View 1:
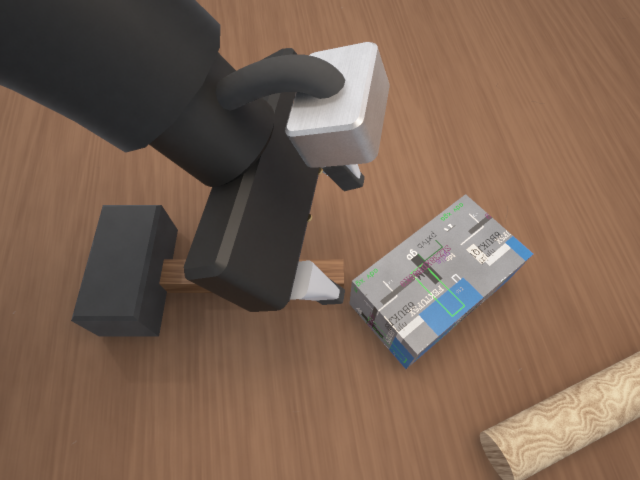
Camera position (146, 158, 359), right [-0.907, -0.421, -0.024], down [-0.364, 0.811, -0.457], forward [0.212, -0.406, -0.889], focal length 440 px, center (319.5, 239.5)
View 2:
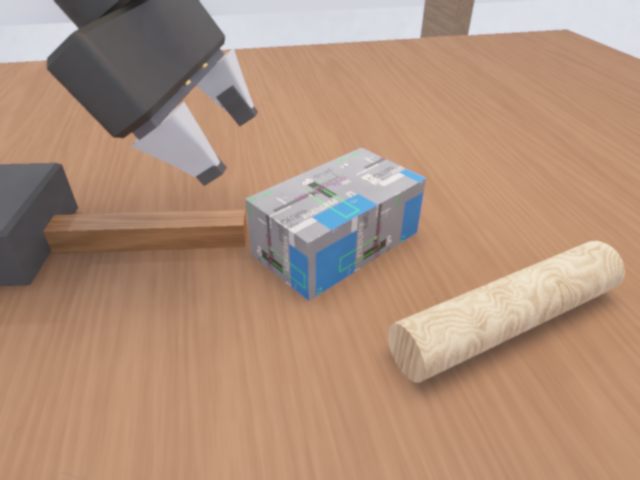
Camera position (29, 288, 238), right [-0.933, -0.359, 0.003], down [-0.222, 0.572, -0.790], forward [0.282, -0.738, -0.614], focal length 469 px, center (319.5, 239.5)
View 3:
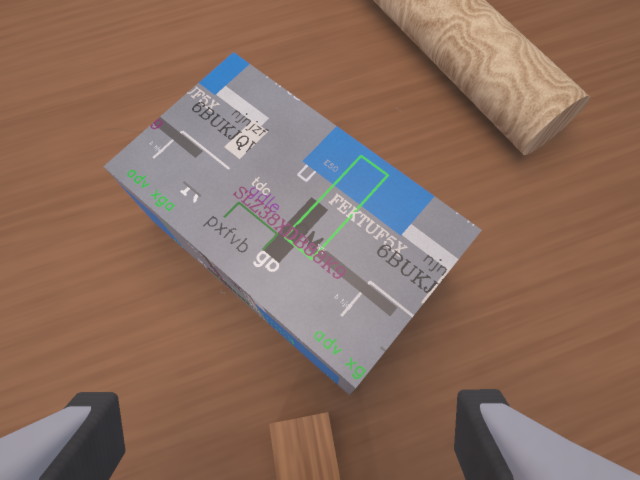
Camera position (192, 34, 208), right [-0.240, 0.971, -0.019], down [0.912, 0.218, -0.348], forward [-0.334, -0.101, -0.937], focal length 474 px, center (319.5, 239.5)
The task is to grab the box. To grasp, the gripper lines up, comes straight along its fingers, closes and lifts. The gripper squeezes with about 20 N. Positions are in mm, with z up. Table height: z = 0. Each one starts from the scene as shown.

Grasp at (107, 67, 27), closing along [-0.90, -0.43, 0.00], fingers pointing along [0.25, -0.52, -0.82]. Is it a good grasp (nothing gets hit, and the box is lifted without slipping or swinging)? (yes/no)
no

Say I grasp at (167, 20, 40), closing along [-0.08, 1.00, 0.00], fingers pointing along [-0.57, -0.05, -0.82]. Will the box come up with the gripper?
No.
